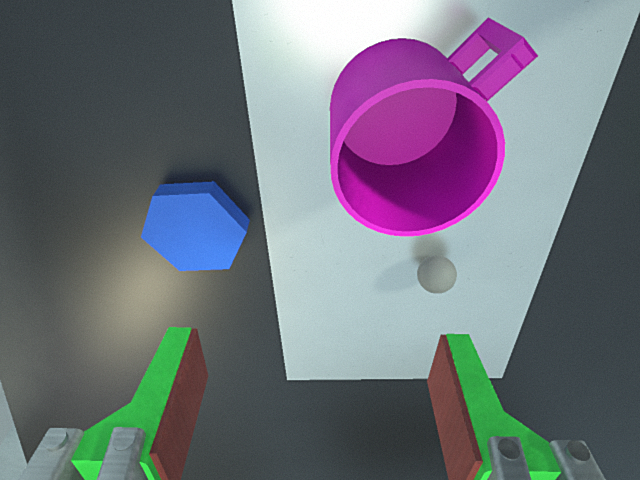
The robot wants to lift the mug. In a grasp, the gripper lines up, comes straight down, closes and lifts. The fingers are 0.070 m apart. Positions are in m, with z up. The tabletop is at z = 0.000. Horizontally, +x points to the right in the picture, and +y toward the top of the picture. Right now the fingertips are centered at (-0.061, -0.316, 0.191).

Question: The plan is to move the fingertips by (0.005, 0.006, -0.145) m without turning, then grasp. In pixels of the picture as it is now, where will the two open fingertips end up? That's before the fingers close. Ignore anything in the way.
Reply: (270, 139) and (392, 142)

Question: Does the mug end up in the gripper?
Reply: Yes
